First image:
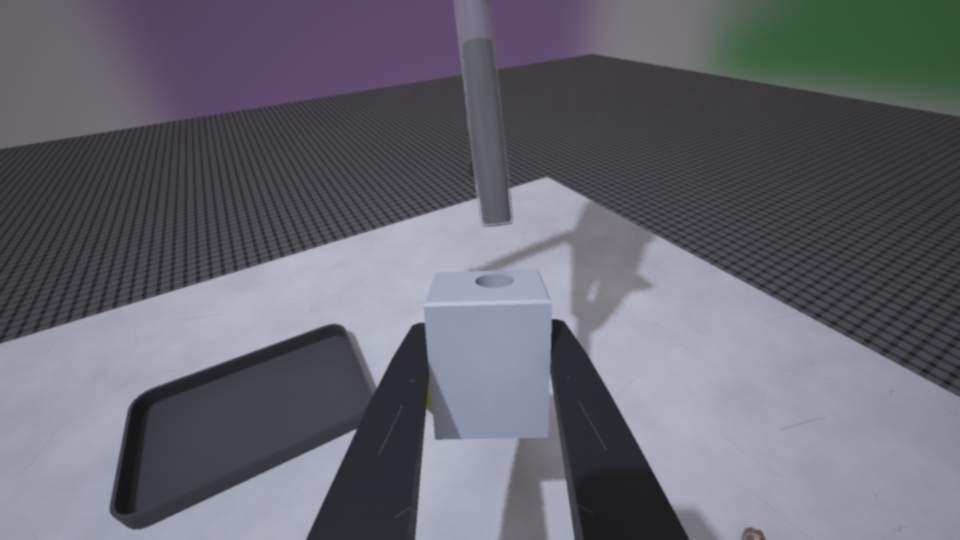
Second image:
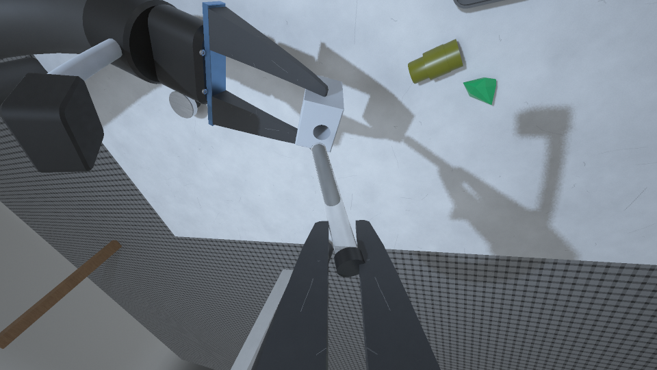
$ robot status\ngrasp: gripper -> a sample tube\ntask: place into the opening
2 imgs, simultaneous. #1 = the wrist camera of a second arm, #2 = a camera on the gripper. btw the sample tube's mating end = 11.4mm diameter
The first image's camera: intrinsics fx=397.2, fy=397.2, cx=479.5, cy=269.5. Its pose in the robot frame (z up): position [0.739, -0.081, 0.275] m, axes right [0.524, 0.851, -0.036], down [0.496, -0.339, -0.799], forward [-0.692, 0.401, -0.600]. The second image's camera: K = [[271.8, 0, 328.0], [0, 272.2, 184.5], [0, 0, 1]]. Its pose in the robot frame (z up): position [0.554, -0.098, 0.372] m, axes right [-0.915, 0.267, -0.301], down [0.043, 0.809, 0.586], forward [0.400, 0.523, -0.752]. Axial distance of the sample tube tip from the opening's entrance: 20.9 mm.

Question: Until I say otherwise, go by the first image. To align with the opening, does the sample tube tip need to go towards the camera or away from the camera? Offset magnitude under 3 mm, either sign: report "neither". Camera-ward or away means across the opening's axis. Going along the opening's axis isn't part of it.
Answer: neither

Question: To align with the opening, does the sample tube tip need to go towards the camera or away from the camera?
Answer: Away

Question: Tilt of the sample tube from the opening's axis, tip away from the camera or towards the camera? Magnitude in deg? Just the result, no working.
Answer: 10° towards

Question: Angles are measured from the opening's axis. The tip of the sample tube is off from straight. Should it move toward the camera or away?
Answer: away

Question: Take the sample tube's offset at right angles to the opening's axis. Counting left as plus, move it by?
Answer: 1 mm

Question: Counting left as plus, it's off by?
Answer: -1 mm

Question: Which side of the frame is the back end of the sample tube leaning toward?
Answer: Left

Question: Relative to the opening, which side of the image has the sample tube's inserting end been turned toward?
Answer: Right

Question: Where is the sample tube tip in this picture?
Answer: (497, 225)

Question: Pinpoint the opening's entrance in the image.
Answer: (494, 280)

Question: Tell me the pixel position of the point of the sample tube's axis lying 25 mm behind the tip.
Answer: (488, 149)

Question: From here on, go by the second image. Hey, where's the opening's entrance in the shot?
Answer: (321, 132)

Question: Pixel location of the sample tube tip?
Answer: (318, 148)

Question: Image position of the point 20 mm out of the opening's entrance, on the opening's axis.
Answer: (320, 146)

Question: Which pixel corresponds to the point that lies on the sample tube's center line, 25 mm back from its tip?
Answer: (323, 168)

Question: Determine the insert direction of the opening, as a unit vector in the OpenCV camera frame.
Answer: [0.01, -0.68, 0.73]

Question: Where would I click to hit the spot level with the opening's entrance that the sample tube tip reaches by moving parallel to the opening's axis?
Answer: (319, 133)

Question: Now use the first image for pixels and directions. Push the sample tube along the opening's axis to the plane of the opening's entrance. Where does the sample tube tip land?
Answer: (498, 282)
